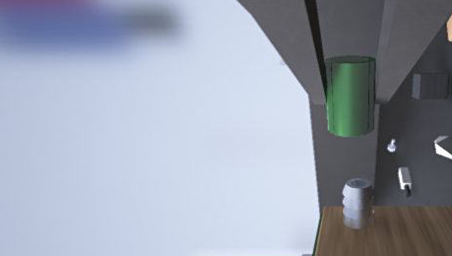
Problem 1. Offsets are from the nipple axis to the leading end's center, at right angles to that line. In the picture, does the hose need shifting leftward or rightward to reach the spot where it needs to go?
It needs shifting rightward.
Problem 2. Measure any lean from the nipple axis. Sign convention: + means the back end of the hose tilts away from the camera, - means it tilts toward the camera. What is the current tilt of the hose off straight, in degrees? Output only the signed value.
-9
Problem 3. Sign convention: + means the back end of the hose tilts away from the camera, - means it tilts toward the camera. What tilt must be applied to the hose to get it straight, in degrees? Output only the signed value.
+9
